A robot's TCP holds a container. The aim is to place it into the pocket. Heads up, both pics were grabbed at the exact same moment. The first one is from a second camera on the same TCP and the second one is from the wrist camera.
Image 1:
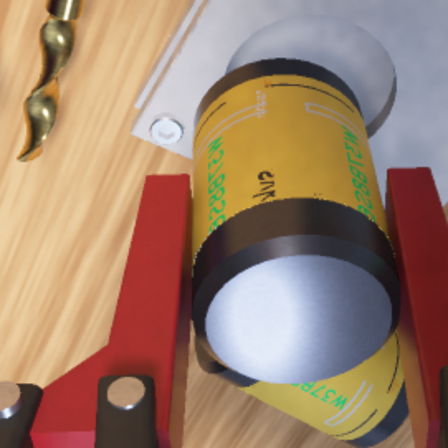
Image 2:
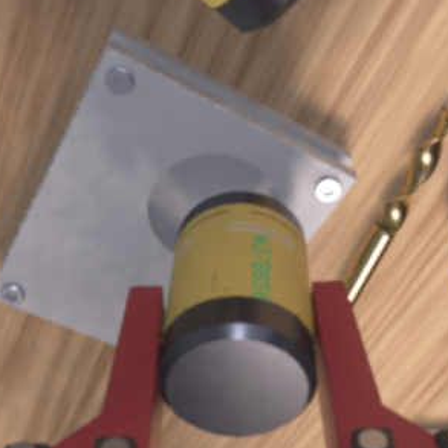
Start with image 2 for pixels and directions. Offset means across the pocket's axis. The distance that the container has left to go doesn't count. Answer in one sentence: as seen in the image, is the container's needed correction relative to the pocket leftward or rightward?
Its needed correction is leftward.
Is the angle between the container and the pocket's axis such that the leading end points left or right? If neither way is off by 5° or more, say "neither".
neither
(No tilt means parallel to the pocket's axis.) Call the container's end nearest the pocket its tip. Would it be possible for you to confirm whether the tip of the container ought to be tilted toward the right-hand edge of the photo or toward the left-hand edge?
It ought to be tilted toward the left-hand edge.
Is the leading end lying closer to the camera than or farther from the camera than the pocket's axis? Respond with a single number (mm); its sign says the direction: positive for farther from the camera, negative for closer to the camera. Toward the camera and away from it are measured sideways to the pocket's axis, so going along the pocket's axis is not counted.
1
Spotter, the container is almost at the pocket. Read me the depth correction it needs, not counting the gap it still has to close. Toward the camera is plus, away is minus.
+1 mm
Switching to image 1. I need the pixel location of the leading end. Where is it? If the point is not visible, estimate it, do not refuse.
(277,124)
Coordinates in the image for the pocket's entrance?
(310,91)
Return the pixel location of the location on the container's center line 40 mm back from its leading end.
(294,275)
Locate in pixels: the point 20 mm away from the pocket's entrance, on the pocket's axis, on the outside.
(316,153)
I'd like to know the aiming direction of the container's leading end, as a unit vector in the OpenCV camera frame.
[-0.08, -0.63, 0.78]
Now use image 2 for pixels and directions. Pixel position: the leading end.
(241,241)
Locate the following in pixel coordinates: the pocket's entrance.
(214,212)
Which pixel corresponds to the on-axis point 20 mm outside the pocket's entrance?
(213,259)
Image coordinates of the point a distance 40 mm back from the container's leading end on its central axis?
(237,355)
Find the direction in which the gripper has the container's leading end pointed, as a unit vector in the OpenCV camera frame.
[0.01, -0.63, 0.78]
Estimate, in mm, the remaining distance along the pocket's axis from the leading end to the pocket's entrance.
12 mm
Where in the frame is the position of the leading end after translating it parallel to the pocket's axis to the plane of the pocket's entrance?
(240,215)
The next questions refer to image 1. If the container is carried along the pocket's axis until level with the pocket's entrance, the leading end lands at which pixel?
(275,89)
